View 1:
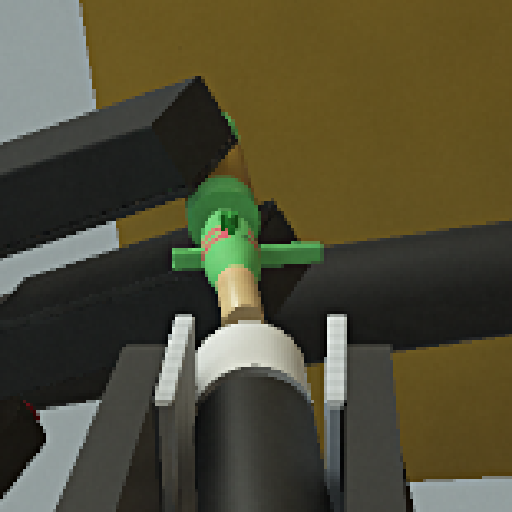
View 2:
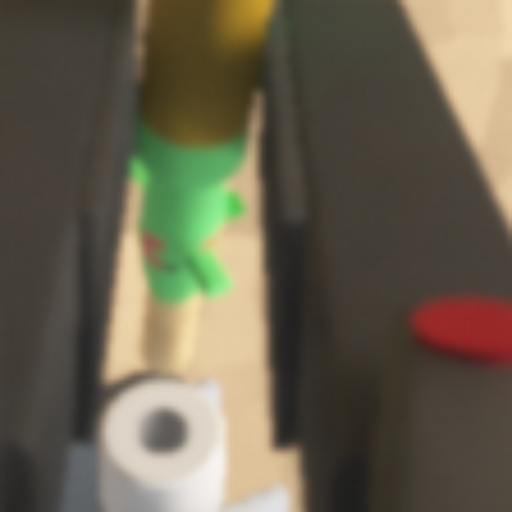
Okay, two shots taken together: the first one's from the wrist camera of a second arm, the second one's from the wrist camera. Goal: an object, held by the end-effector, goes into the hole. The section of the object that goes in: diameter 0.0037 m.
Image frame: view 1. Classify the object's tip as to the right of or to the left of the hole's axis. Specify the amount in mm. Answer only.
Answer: Right, 0.1 mm
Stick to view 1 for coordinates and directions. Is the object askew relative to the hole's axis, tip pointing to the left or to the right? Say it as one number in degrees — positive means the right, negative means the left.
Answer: 2
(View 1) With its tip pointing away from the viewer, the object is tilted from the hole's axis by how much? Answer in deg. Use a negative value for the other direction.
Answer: 2
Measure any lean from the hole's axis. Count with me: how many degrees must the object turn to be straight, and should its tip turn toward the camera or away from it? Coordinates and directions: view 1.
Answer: 2 degrees, toward the camera.
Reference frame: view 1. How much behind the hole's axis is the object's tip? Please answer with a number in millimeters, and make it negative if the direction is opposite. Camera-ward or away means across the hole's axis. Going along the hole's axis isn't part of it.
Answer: -0.1
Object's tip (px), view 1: (244, 323)
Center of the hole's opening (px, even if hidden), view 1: (248, 371)
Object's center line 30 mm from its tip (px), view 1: (220, 203)
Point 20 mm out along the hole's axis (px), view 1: (238, 282)
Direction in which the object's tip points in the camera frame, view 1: [0.15, 0.43, -0.89]
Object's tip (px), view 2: (164, 352)
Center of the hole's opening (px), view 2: (162, 431)
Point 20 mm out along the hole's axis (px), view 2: (166, 270)
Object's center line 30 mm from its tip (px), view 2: (198, 83)
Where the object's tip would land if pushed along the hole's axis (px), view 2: (162, 429)
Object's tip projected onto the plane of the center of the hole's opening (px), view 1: (249, 371)
